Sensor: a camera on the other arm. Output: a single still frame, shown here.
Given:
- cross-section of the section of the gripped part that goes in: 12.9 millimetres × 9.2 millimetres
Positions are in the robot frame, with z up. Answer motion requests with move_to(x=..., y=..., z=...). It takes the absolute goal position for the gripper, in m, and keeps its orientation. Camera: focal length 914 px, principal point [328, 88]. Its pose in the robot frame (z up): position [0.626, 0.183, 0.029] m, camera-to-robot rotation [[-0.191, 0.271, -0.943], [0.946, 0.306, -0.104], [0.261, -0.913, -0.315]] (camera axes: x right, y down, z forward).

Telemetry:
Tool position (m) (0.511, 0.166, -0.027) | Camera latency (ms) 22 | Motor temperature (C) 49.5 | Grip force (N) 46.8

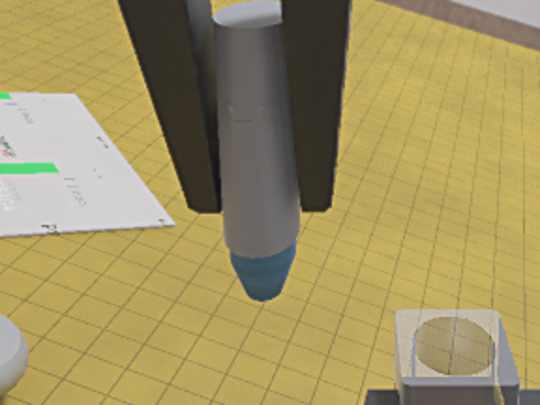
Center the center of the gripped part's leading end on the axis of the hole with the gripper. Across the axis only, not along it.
move_to(x=0.516, y=0.192, z=-0.019)
